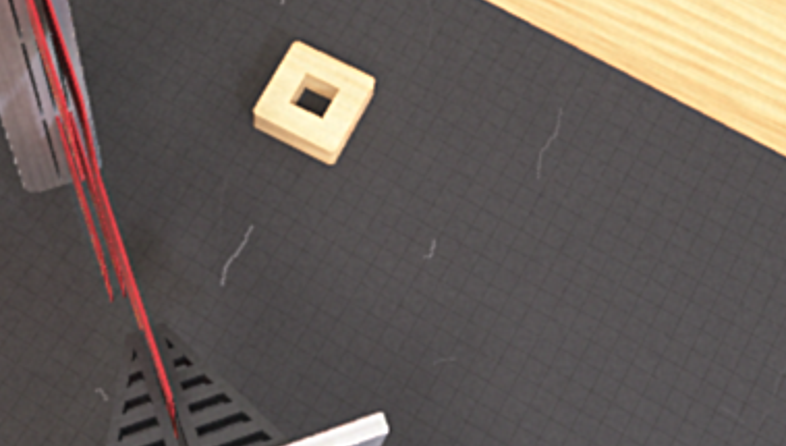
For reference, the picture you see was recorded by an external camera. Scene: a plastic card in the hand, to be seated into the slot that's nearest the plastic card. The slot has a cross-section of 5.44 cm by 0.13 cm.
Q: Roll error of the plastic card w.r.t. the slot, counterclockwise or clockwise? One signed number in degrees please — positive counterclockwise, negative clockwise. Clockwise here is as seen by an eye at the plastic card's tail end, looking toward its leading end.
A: 0.0

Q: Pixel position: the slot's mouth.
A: (60, 72)

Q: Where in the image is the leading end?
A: (90, 162)

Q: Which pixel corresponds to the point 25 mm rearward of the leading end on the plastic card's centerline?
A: (113, 233)

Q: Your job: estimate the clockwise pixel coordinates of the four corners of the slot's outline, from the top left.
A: (50, 36), (54, 35), (70, 105), (67, 106)

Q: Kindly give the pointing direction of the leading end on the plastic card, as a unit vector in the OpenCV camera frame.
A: [-0.33, -0.84, 0.42]

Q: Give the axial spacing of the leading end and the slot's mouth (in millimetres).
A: 33.6

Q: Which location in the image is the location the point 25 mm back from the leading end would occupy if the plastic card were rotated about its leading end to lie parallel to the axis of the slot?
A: (113, 233)

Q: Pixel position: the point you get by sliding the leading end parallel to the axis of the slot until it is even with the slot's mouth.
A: (61, 72)
